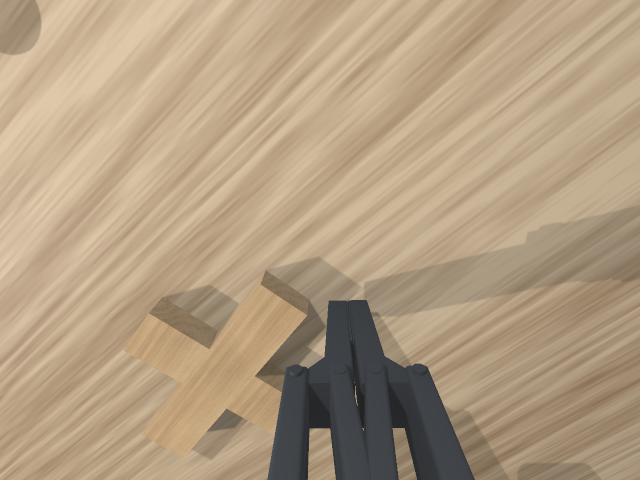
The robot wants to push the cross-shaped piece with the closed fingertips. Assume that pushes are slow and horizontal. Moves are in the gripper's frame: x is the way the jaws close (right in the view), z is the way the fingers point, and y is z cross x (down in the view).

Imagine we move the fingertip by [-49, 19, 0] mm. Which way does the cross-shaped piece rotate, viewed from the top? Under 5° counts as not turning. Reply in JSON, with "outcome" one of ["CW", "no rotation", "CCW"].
{"outcome": "CCW"}

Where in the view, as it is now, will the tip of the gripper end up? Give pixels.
[251, 350]

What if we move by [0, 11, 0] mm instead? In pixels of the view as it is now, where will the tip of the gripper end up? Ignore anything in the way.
[347, 336]
